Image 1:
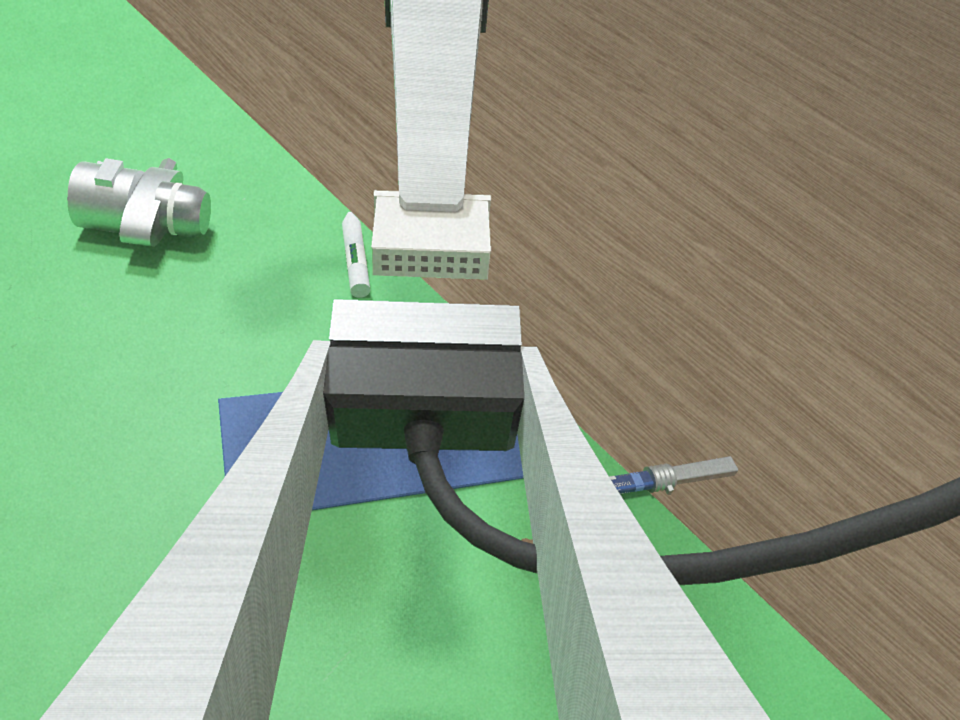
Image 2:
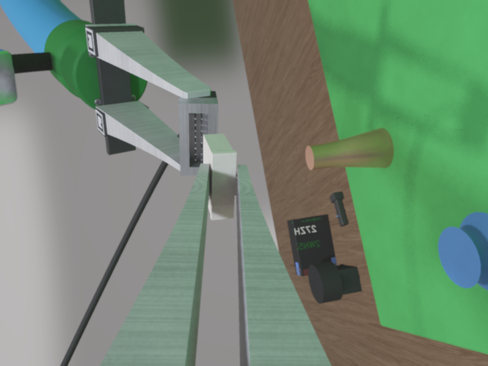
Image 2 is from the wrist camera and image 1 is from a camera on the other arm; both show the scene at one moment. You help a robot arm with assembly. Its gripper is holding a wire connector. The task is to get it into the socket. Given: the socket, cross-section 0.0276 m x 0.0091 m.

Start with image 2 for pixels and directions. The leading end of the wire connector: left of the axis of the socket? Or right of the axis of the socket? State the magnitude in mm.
Right, 5.4 mm
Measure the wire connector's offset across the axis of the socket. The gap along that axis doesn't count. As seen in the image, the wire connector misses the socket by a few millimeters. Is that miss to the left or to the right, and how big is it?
To the right, 5.4 mm
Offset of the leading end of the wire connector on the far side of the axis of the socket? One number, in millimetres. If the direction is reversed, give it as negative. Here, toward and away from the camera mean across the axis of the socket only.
1.1
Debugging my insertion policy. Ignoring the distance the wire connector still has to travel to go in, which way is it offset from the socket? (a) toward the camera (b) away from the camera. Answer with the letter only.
b
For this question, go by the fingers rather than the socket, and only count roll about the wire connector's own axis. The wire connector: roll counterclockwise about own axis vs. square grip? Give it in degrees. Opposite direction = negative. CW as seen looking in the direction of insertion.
0
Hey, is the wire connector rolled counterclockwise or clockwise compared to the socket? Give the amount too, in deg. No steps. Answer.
0°
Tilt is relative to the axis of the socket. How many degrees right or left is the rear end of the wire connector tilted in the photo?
7° right.
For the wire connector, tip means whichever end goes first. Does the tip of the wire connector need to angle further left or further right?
Further right
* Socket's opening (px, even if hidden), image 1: (426, 331)
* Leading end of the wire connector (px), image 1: (430, 264)
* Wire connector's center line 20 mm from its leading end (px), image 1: (432, 212)
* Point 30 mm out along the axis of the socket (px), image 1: (429, 229)
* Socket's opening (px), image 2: (198, 141)
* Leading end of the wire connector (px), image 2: (213, 163)
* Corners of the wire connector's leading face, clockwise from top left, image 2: (203, 134), (223, 133), (221, 190), (203, 192)
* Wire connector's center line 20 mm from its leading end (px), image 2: (222, 185)
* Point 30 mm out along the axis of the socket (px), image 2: (200, 168)
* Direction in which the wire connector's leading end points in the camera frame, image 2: [-0.25, -0.46, 0.85]
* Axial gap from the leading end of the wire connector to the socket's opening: 24.1 mm
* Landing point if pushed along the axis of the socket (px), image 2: (210, 142)
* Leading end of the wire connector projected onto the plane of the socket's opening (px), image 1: (428, 347)
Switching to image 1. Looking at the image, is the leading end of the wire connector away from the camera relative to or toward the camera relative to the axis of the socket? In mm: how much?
Away, 5.5 mm
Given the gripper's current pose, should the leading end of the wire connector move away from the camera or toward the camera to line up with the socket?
Toward
